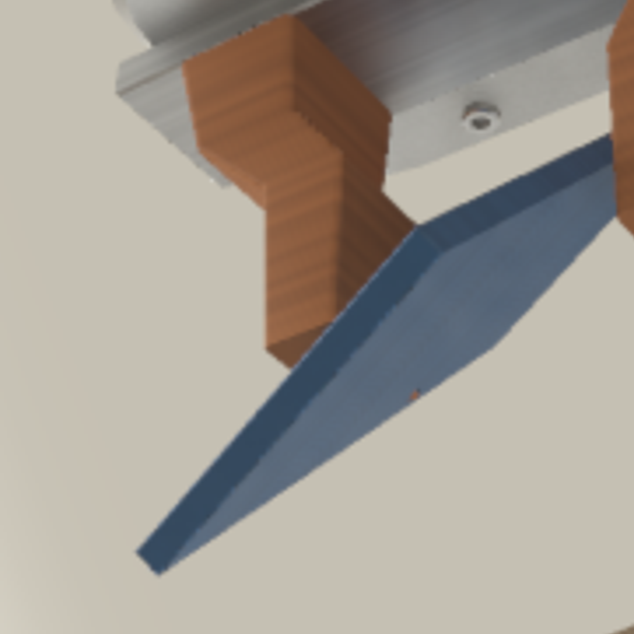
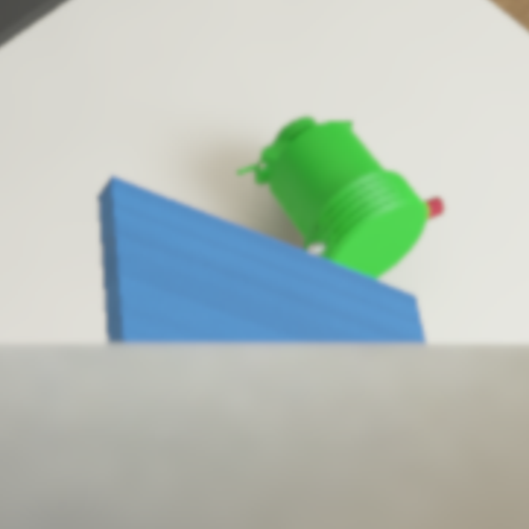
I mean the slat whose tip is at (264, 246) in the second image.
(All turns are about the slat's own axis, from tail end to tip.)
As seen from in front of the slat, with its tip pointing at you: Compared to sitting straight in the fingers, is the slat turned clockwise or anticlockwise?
anticlockwise
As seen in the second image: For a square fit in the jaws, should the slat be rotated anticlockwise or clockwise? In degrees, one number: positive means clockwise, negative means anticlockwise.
-24.9
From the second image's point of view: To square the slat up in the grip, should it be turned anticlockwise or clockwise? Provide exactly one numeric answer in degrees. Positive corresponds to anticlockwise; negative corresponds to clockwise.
+24.9
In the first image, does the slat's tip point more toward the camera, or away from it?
toward
